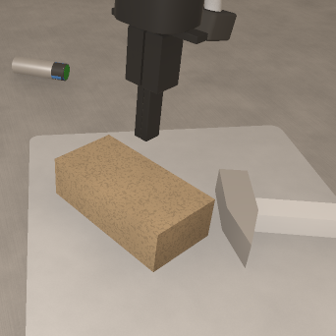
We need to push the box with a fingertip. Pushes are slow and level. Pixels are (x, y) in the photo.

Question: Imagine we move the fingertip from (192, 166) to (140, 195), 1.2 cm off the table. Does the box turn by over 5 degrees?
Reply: No

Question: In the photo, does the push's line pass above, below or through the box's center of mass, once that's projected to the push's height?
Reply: Through it

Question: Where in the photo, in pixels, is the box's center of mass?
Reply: (128, 195)

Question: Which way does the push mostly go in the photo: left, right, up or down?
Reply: left
